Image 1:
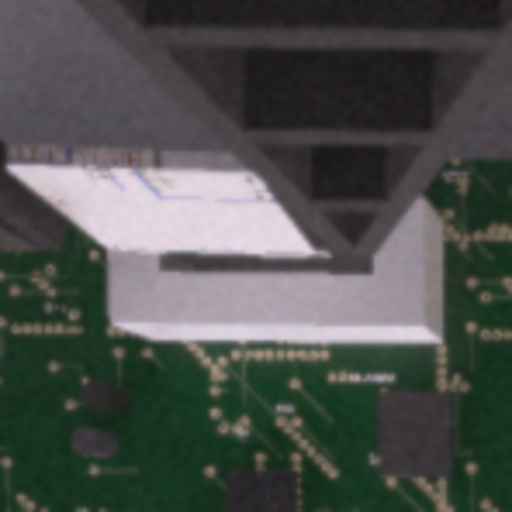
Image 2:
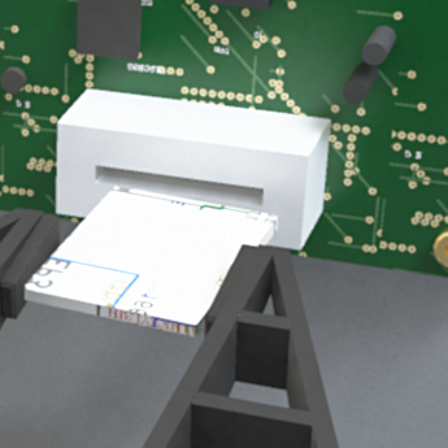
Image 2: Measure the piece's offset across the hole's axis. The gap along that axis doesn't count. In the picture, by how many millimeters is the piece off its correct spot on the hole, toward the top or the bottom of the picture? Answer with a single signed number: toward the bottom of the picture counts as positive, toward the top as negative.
+0.8 mm
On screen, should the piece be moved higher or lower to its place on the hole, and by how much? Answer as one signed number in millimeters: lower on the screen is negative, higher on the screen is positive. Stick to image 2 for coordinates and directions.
+0.8 mm
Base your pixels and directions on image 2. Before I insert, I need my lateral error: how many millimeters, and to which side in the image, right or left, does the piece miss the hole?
3.9 mm, right
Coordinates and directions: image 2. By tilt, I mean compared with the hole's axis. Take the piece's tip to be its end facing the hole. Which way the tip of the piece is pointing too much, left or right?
It points too much to the right.
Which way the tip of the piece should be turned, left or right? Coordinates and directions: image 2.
It should be turned to the left.
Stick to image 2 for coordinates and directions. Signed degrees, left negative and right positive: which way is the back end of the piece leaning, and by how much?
-4°
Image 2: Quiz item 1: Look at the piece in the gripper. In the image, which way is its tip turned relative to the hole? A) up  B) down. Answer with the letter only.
A
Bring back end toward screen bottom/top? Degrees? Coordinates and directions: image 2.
Toward screen top, 3°
